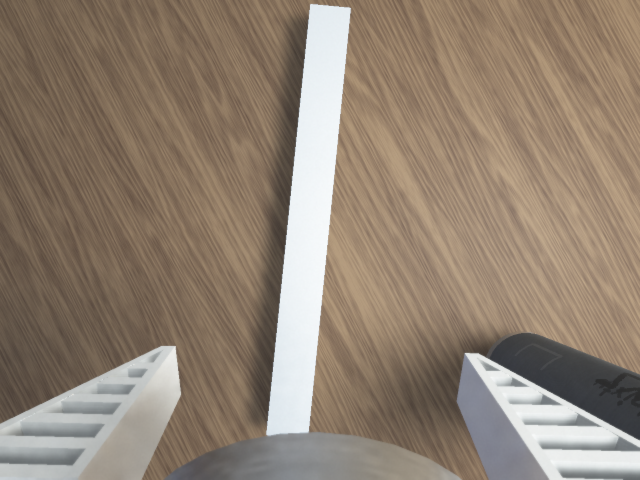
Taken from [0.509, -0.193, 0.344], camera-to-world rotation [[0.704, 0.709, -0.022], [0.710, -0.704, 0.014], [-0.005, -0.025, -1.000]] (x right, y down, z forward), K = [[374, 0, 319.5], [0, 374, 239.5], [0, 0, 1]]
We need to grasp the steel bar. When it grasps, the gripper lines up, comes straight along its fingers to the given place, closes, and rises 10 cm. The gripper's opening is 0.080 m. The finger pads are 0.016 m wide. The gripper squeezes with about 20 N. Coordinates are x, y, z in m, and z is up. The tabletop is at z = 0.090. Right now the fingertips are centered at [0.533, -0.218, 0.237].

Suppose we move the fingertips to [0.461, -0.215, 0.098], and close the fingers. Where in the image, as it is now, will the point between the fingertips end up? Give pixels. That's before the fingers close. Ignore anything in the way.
[246, 221]

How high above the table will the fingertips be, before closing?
0.008 m

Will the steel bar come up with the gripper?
No.

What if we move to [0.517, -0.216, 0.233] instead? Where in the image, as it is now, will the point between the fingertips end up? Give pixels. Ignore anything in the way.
[284, 326]

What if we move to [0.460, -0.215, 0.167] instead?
[216, 209]
